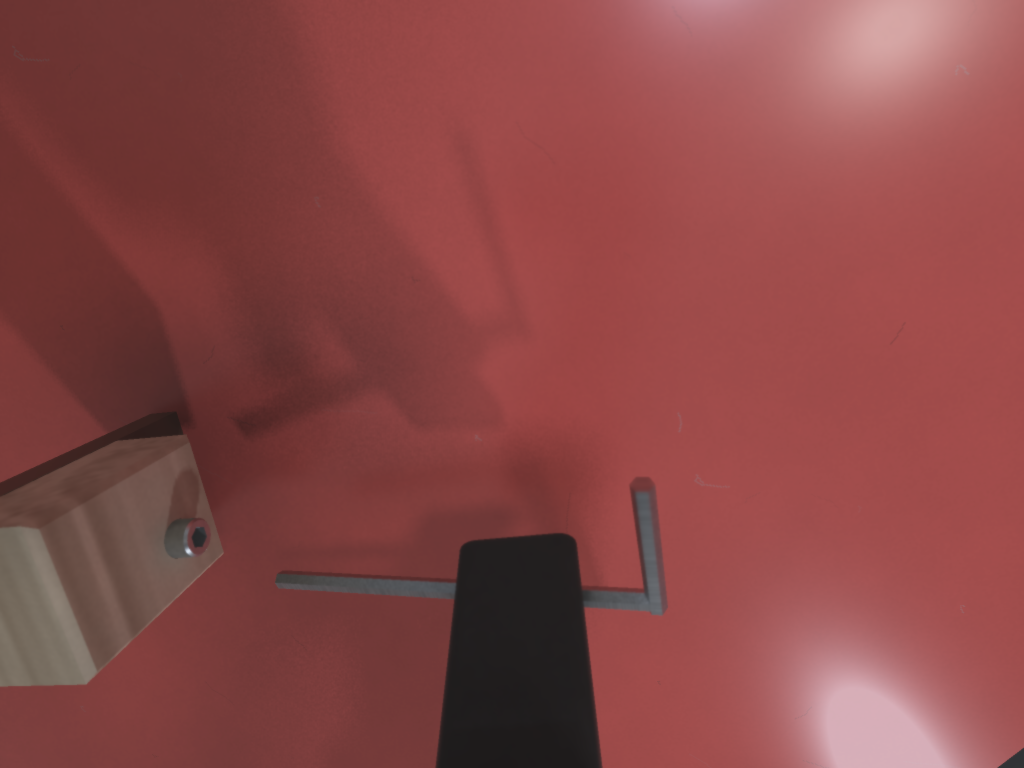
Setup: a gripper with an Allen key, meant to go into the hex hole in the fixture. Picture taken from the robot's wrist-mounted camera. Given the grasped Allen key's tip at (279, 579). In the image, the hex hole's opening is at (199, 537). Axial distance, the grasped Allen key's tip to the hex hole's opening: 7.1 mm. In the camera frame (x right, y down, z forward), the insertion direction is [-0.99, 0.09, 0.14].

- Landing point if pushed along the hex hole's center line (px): (246, 580)
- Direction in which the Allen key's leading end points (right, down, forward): [-0.95, 0.06, 0.30]
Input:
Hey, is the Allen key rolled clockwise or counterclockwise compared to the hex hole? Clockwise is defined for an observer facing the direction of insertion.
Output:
Counterclockwise
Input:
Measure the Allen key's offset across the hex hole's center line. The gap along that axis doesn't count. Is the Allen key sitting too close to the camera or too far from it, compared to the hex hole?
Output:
Too far
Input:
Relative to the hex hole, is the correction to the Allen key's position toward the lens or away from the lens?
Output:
Toward the lens
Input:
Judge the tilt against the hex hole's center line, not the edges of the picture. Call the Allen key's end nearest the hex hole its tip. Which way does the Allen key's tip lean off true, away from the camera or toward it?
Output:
Away
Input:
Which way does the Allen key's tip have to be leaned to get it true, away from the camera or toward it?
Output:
Toward
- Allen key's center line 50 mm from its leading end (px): (531, 593)
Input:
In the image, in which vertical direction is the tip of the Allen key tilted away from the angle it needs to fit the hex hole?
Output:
Up
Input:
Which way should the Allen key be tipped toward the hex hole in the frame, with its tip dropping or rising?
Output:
dropping
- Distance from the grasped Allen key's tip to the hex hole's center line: 16 mm
